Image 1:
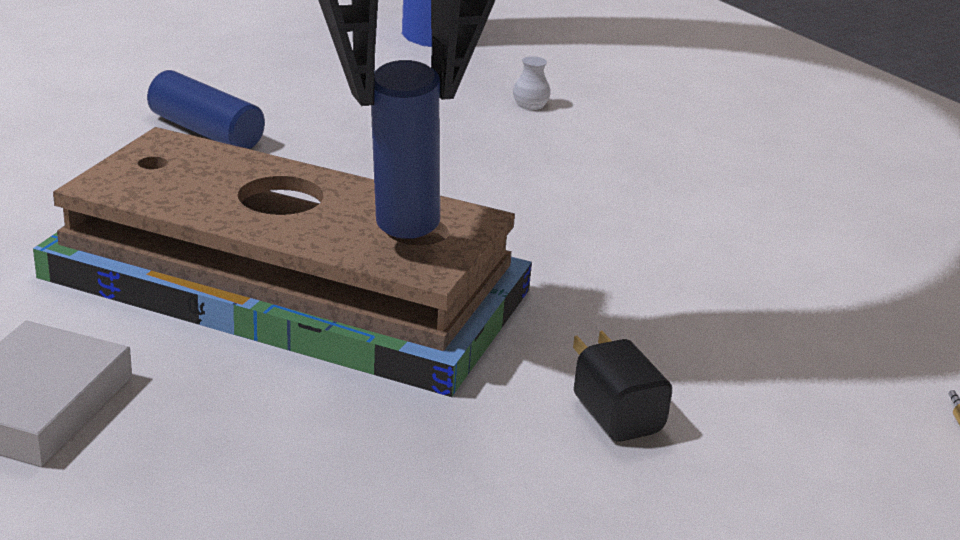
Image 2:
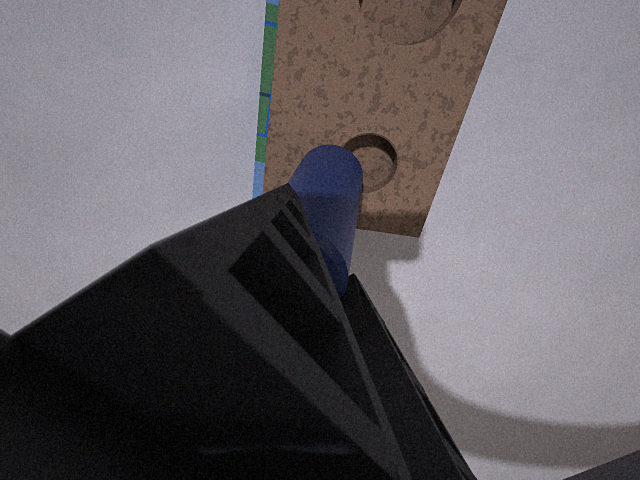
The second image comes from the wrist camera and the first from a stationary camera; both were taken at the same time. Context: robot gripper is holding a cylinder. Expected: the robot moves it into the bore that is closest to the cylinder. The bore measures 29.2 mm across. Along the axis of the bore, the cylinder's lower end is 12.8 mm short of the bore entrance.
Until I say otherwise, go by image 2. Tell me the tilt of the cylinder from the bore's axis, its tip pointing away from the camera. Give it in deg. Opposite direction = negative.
3.4
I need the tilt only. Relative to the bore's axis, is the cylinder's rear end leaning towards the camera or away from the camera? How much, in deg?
towards, 3.4 degrees
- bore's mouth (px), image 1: x=417, y=229
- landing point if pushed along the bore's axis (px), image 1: x=407, y=246
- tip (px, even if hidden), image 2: x=330, y=175
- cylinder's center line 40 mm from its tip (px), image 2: x=315, y=216
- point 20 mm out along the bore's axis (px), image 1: x=419, y=190
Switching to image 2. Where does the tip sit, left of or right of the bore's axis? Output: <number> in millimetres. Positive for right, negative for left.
-17.1
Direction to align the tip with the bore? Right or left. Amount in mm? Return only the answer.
right, 17.1 mm
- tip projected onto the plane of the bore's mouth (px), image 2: x=329, y=165
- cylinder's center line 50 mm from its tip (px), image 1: x=405, y=127
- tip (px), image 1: x=408, y=221
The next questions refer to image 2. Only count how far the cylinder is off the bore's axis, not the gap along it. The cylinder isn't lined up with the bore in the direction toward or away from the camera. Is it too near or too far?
Too near
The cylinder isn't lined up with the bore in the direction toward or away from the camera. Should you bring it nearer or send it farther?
Farther
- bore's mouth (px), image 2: x=367, y=165
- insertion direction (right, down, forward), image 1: [-0.07, 0.86, 0.50]
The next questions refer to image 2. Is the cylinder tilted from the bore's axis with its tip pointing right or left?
right
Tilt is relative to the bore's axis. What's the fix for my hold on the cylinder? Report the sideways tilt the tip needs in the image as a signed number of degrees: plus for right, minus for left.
-8.9°
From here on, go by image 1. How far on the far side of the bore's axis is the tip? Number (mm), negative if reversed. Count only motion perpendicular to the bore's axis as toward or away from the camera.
-17.2
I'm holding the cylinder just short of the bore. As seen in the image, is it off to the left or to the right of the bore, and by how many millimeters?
To the left, 4.3 mm
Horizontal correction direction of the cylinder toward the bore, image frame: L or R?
R
